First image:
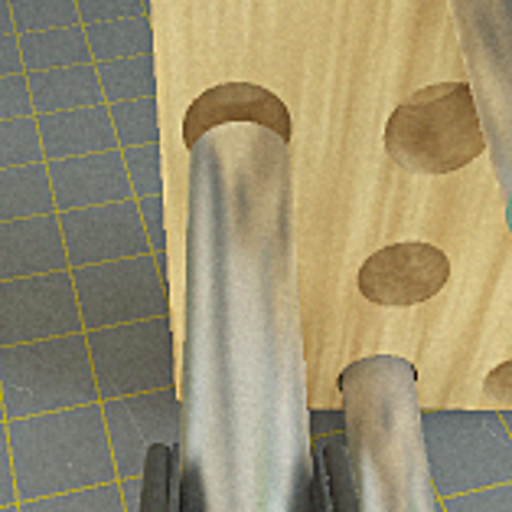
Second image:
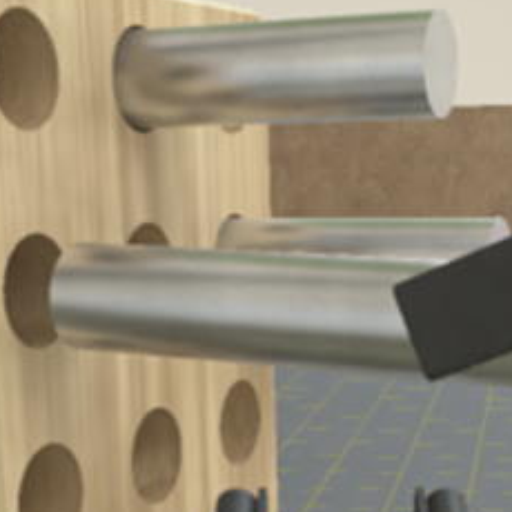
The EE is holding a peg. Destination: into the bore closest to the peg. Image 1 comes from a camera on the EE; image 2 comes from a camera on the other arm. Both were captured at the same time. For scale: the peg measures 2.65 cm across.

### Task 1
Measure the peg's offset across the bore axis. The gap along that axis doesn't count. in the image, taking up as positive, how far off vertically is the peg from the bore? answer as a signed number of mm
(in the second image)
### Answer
-0.9 mm
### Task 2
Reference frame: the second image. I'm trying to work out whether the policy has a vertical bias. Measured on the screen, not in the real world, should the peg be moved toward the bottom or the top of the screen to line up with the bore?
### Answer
Top
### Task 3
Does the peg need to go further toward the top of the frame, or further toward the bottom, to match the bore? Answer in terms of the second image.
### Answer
Further toward the top
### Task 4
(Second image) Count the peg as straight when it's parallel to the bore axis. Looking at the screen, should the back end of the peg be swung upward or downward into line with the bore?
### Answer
upward
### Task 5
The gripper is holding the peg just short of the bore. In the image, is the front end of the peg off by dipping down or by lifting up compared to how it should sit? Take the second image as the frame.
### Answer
up
